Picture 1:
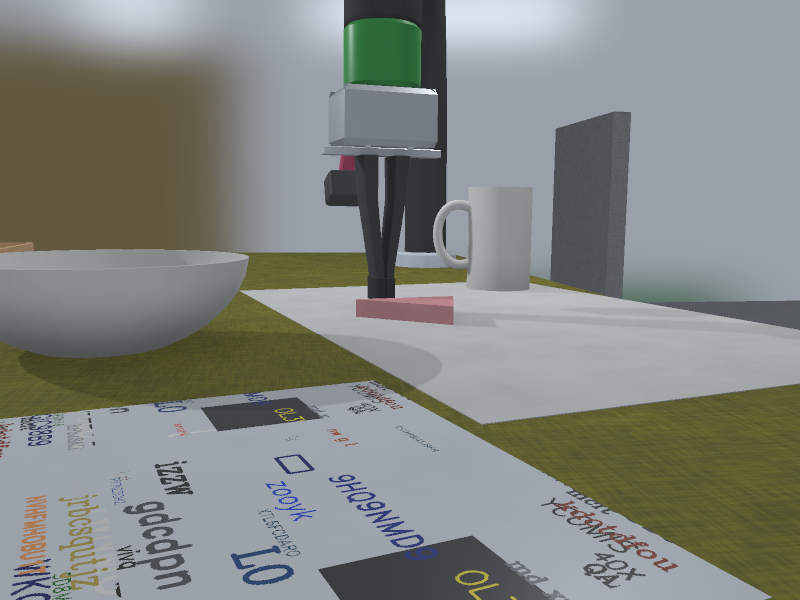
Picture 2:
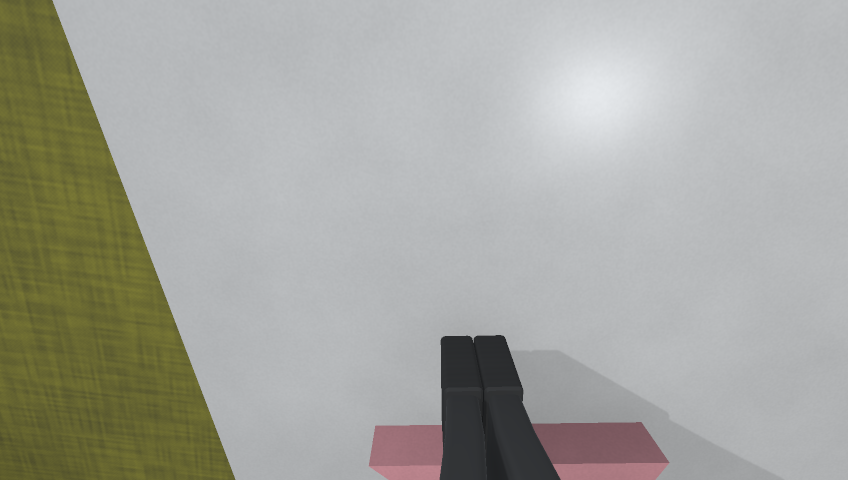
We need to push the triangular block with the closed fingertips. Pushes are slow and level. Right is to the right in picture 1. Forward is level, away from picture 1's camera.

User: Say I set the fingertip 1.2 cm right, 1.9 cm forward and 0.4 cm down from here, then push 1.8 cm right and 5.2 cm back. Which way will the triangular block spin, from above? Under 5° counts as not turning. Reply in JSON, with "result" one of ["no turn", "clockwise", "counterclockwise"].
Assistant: {"result": "no turn"}
